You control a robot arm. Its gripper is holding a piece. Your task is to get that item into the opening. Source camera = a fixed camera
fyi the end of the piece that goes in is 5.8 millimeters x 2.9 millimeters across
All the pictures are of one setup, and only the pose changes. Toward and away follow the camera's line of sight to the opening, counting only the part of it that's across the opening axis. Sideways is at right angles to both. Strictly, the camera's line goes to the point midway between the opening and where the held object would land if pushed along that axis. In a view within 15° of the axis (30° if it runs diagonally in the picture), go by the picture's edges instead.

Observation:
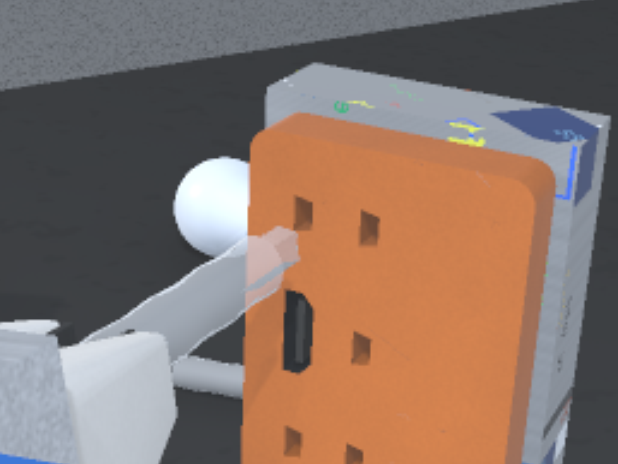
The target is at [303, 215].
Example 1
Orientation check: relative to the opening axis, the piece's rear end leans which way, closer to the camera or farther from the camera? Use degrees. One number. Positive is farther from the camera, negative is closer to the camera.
1.4
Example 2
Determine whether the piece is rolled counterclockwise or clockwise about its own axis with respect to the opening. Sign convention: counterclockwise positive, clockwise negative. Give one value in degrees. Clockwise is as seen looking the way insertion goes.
9.4

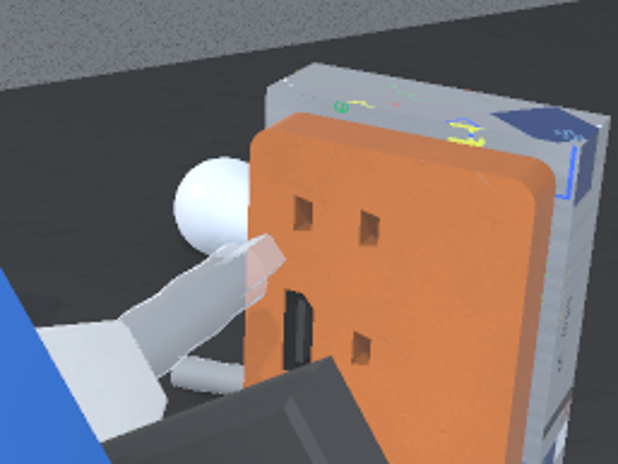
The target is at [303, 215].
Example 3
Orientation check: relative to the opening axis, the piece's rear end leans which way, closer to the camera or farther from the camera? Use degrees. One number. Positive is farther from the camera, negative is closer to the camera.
0.0
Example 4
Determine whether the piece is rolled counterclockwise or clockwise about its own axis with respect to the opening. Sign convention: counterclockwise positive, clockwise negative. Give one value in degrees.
38.9

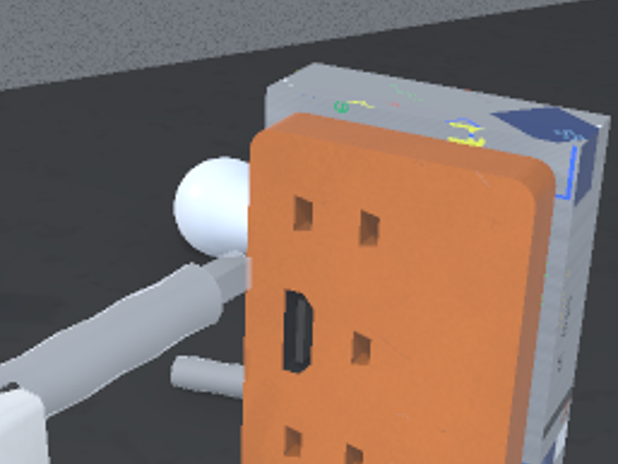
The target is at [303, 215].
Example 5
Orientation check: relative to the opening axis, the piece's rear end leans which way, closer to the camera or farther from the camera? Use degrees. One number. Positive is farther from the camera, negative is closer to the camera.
11.0
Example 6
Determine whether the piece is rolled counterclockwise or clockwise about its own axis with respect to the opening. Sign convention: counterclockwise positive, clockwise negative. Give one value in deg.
0.0

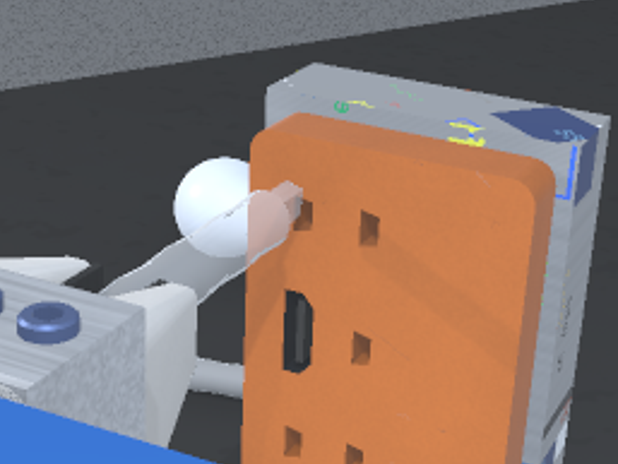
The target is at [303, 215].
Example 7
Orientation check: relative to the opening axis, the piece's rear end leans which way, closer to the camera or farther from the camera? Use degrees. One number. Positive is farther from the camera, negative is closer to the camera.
0.0
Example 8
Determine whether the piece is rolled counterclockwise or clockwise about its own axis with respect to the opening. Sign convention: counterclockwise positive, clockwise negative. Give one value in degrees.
-6.3

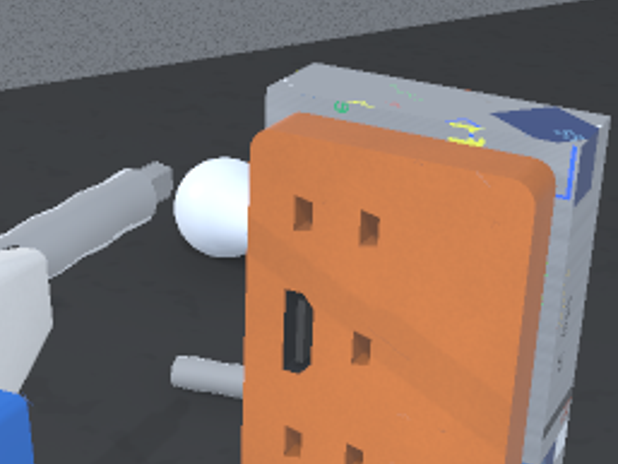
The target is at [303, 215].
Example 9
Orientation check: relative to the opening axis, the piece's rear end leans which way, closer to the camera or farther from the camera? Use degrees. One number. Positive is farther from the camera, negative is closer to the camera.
-1.7
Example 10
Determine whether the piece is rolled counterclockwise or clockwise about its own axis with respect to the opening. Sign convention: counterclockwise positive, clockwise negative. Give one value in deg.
-1.6

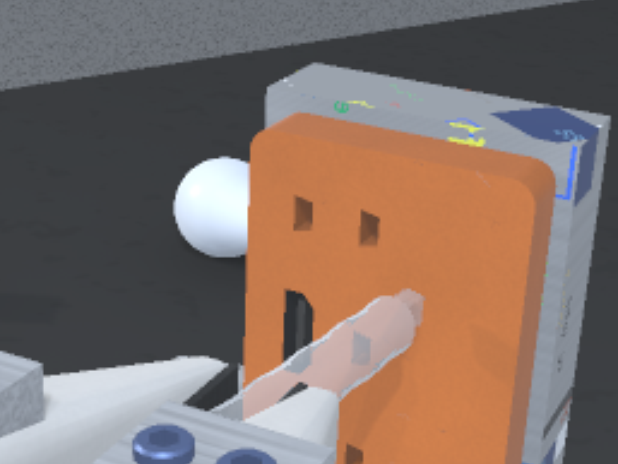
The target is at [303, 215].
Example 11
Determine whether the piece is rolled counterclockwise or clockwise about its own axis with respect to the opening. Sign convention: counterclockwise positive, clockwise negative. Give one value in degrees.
0.0

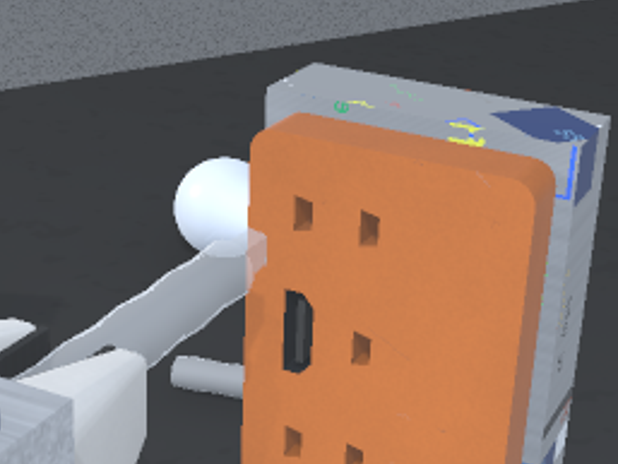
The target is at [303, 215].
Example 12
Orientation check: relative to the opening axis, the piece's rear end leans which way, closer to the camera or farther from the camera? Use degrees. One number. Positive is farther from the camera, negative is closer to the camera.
0.0
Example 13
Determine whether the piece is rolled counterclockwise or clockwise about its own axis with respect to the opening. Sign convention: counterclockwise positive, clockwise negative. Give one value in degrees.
0.0

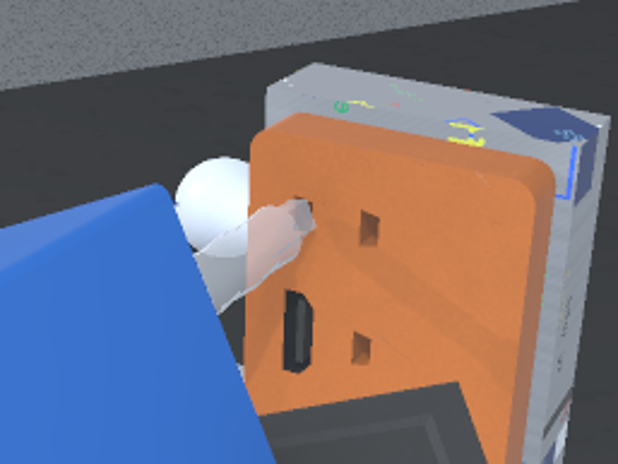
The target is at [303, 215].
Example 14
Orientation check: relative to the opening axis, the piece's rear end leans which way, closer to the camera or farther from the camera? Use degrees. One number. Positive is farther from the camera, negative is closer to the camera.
0.4
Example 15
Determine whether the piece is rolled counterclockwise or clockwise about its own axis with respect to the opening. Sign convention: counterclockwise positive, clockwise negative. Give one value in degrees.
25.4
